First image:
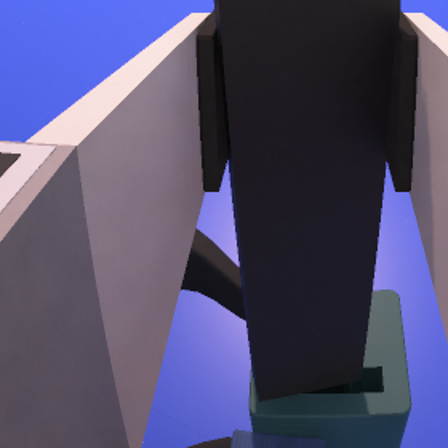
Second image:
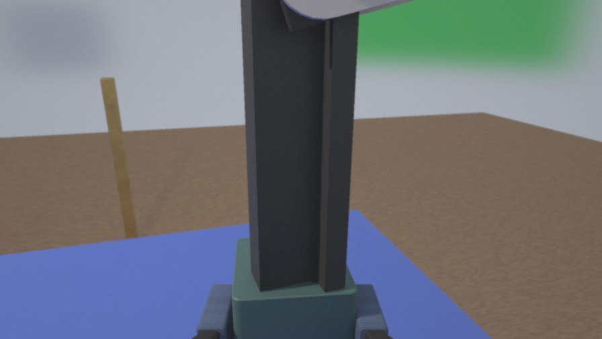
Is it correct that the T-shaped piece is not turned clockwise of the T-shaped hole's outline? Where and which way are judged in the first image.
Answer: Yes
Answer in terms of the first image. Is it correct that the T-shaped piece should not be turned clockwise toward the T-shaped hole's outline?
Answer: No
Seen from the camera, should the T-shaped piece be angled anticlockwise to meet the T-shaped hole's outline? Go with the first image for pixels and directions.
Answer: No
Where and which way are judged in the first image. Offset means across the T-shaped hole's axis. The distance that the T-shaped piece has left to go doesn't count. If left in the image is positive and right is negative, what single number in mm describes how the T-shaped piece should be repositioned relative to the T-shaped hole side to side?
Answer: -7 mm
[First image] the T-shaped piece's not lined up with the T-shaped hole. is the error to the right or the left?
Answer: to the left
